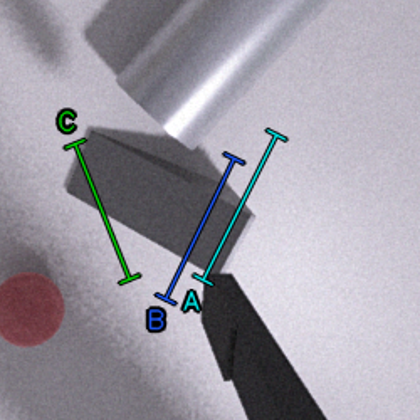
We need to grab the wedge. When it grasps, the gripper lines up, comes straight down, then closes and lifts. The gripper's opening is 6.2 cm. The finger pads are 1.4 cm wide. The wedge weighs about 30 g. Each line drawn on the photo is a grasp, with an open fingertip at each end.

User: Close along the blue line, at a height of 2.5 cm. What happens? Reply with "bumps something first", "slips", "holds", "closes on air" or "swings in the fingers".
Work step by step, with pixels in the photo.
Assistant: Open fingertips: [165, 299] and [234, 158]
Way in: clear.
The fingers overlap it by 0.8 cm from their tips.
Width at the pads: 2.7 cm
Once gripped, the pads press on it head-on.
Weight: about 30 g
Center of mass: [172, 205], 1.0 cm horizontally from the middle of where it's gripped
The pads can hold that.
Answer: holds
